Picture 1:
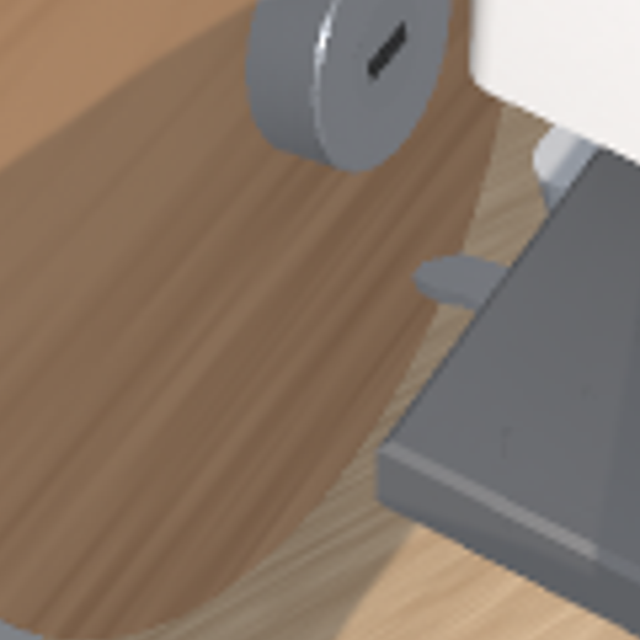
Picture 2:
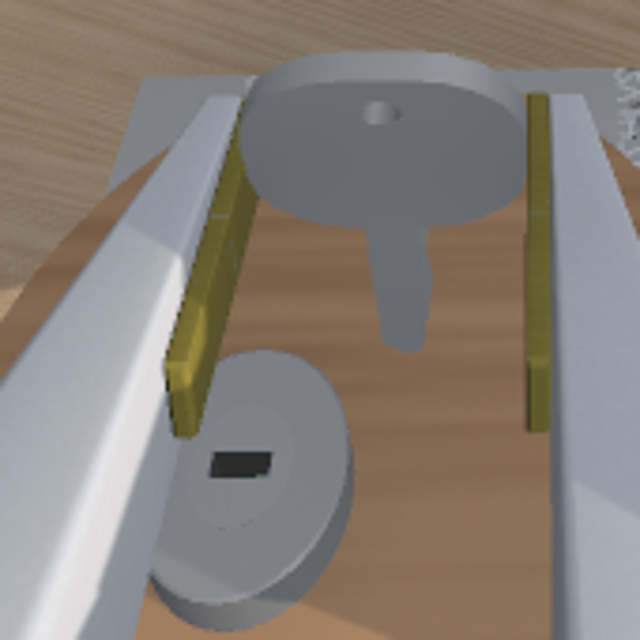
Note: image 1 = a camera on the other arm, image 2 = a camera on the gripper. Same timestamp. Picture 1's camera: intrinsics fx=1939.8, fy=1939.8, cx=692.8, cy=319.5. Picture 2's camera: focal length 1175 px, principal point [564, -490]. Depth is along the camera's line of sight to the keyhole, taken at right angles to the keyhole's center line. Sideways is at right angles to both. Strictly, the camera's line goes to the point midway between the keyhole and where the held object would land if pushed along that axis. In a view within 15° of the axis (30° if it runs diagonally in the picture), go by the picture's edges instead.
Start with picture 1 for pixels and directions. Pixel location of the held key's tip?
[419, 275]
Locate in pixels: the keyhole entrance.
[387, 51]
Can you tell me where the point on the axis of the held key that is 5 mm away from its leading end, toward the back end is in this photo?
[463, 288]
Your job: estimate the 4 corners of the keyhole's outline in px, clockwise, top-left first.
[403, 20], [407, 39], [371, 83], [366, 64]
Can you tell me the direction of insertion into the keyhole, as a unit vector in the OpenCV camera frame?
[-0.91, -0.30, 0.30]
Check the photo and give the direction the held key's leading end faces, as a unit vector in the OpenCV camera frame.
[-0.89, -0.26, 0.38]
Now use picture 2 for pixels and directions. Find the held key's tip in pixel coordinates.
[412, 343]
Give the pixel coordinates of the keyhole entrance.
[240, 464]
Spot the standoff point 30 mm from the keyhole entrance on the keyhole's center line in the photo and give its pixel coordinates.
[202, 336]
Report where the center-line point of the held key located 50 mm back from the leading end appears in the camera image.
[384, 123]
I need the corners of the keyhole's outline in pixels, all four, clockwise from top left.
[213, 452], [273, 451], [268, 477], [208, 478]
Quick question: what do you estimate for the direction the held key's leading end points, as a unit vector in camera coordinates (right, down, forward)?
[-0.02, 0.83, 0.56]
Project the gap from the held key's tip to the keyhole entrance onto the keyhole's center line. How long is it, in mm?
15.5 mm
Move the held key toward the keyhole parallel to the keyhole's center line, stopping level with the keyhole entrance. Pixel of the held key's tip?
[421, 407]
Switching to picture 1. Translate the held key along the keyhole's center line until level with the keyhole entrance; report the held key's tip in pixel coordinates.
[284, 230]
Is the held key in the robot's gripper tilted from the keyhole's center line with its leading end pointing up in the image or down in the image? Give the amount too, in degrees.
Down, 2 degrees
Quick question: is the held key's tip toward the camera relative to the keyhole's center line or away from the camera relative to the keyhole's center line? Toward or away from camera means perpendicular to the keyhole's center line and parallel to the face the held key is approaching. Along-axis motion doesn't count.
Toward
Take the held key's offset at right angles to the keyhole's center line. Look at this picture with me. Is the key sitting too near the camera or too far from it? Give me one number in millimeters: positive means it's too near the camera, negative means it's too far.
+9.5 mm
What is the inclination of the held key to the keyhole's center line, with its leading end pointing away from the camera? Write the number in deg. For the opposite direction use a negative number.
5
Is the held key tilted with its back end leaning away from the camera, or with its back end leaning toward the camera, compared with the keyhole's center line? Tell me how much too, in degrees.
Toward, 5 degrees
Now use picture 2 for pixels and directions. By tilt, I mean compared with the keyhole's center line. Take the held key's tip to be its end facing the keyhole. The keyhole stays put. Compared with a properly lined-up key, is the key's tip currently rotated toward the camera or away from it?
The tip is rotated 5° away from the camera.
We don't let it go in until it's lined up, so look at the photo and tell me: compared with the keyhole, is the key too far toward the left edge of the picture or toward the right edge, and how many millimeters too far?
Toward the right edge, 22.3 mm
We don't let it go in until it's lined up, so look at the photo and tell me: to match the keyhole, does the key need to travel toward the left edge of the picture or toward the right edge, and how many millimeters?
Toward the left edge, 22.3 mm
